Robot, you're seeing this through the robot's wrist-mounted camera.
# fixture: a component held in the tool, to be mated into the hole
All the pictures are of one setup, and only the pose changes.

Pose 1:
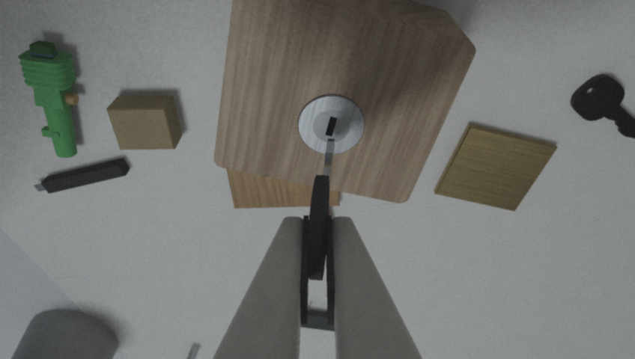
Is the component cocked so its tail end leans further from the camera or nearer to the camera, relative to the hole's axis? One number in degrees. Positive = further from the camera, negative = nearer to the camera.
-1

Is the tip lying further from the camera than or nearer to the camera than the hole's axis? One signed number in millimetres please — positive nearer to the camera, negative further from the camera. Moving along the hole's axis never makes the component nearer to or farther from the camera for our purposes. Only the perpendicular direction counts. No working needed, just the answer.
-2.5

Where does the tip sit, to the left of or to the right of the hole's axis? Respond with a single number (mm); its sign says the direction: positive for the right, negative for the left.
0.1
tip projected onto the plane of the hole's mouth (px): x=331, y=132

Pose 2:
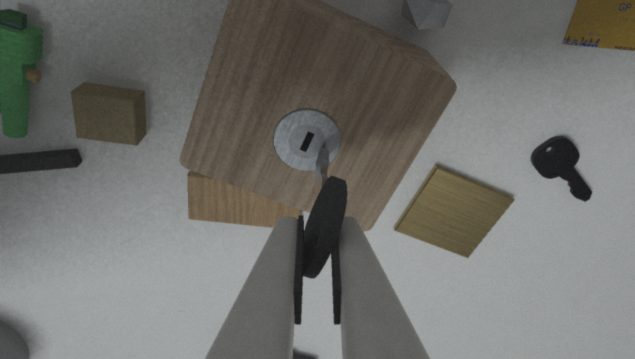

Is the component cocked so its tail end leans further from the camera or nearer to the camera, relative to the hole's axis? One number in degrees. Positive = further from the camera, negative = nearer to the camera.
0

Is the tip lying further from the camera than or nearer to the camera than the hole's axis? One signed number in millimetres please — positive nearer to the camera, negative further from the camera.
-3.1

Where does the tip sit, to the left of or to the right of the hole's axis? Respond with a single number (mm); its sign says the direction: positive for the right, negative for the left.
5.9
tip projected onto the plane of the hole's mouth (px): x=322, y=149

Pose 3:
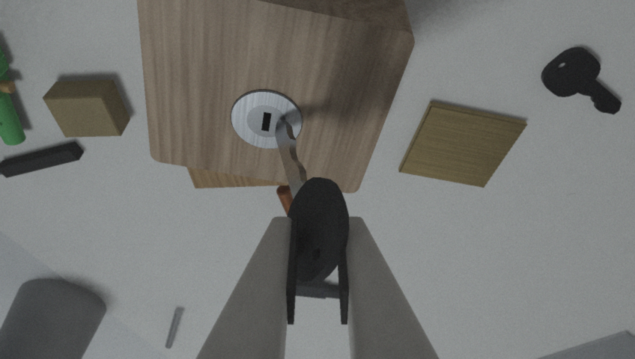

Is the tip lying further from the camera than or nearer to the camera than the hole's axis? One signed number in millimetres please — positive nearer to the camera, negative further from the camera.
1.7

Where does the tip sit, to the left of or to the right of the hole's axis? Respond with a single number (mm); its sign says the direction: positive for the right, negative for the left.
4.9
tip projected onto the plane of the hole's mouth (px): x=280, y=120

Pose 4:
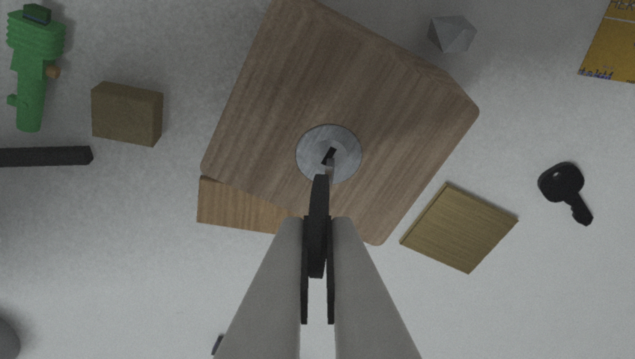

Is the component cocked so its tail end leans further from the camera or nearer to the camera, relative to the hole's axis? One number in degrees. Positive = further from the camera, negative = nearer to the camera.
-6

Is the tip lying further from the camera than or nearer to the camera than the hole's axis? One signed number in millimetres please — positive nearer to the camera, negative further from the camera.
-1.9

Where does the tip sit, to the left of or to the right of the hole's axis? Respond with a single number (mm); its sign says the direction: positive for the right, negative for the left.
1.0
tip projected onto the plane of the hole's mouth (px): x=331, y=160

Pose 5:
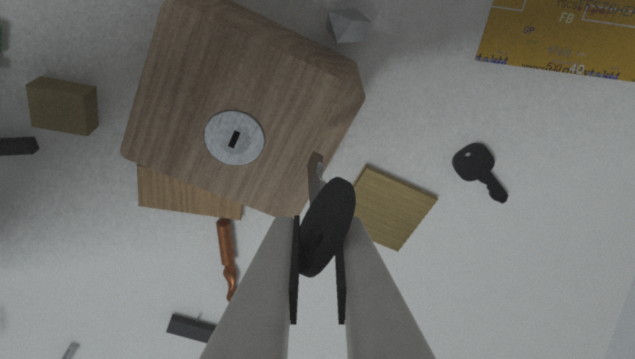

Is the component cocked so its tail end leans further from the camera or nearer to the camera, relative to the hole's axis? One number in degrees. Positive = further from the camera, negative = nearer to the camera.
-4

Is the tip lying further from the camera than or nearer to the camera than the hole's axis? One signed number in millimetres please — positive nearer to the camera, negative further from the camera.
10.3

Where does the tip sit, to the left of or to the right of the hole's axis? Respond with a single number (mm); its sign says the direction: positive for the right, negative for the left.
32.0
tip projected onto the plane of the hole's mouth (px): x=315, y=133

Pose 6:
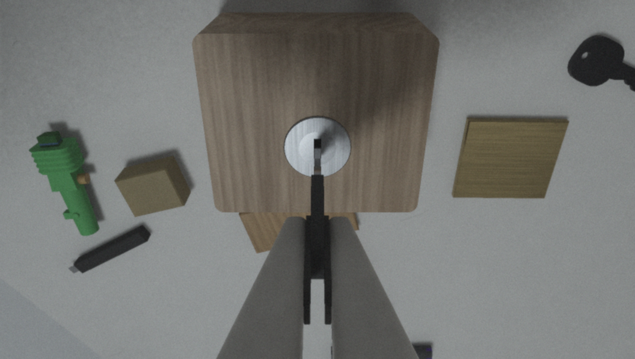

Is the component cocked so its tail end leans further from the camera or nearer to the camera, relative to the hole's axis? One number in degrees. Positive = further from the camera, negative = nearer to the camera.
0

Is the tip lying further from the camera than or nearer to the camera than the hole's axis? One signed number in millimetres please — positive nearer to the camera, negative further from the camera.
0.0

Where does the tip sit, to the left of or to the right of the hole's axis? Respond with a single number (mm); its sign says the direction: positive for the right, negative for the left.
0.0
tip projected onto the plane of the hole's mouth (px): x=317, y=148

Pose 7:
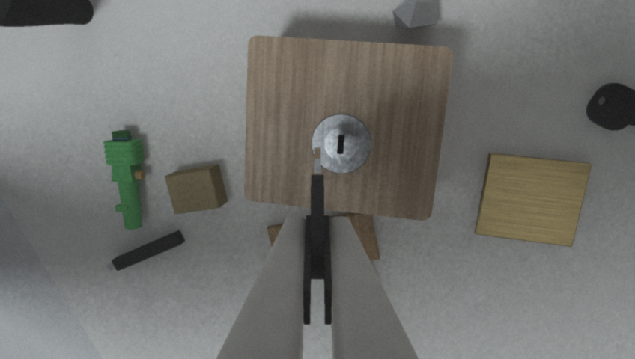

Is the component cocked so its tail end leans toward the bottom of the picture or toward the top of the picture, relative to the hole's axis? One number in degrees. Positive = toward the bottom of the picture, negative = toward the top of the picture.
16

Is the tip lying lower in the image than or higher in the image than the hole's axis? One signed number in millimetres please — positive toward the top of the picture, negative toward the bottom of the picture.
1.2

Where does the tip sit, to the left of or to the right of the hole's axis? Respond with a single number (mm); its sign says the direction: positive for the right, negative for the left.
-6.3
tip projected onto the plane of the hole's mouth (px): x=325, y=141

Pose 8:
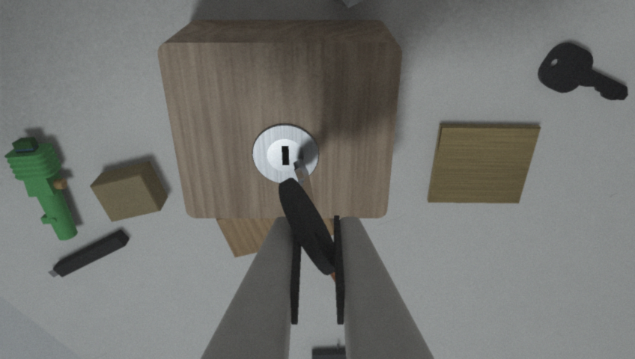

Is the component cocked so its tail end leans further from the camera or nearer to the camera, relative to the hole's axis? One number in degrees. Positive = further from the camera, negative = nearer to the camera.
-7

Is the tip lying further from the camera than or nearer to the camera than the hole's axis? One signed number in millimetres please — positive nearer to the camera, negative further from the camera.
-1.4

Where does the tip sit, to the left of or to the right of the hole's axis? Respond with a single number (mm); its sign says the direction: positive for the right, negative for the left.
5.7
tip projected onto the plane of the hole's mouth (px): x=300, y=160
